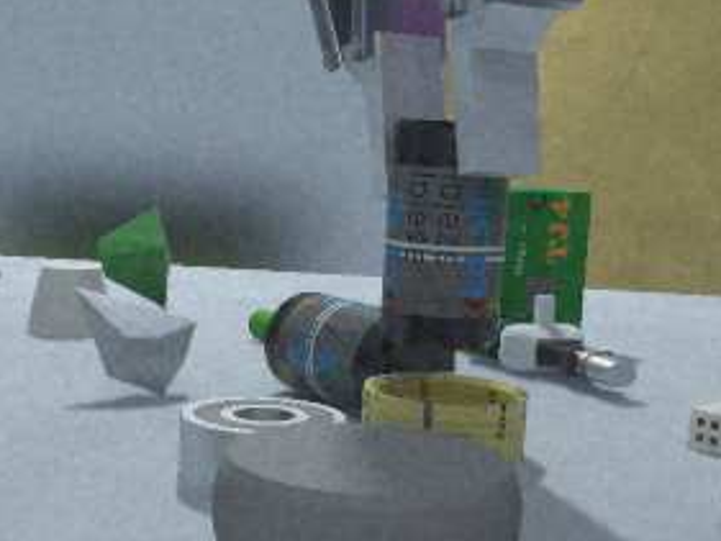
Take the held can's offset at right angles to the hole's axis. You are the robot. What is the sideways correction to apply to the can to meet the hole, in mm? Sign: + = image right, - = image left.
+3 mm
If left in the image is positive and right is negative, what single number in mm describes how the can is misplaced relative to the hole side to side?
+3 mm
